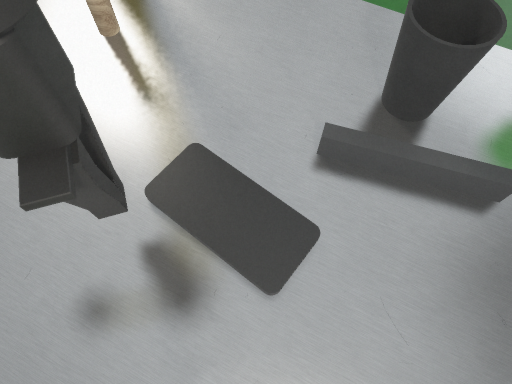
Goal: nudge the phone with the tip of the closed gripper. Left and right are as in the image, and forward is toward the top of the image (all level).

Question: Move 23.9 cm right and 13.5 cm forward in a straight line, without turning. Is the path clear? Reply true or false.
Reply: false
